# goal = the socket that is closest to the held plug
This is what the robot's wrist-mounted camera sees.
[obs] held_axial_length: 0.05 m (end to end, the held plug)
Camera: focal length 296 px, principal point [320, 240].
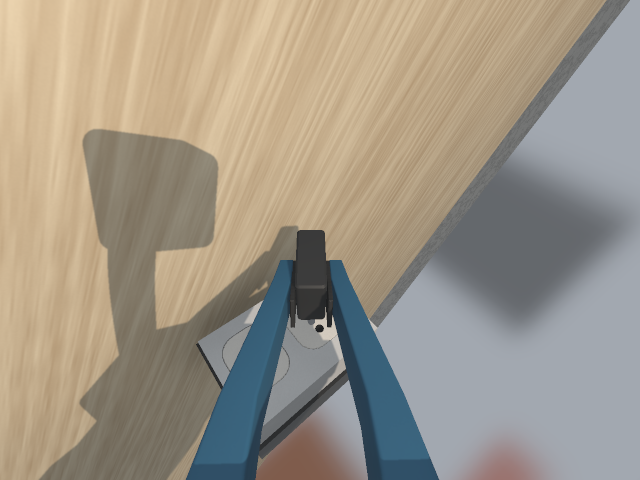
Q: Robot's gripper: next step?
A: Turn the held plug 38.4 deg anticlockwise, as seen from its rear end. Then push it straight in.

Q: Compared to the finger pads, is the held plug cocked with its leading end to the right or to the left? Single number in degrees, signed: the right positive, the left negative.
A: +1.0

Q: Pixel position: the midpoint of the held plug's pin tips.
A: [311, 307]

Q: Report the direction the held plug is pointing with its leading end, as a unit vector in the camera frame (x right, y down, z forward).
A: [-0.02, 0.68, 0.74]

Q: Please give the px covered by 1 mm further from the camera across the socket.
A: 1.4

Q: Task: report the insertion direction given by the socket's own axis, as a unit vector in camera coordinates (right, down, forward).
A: [-0.05, 0.67, 0.74]

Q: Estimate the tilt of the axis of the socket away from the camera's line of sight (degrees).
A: 27.1

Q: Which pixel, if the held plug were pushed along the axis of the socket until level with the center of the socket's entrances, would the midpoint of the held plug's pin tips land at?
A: [310, 317]

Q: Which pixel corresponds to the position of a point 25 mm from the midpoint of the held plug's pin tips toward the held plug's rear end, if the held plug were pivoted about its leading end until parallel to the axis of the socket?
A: [312, 285]

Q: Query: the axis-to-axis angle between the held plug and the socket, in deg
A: 2.0
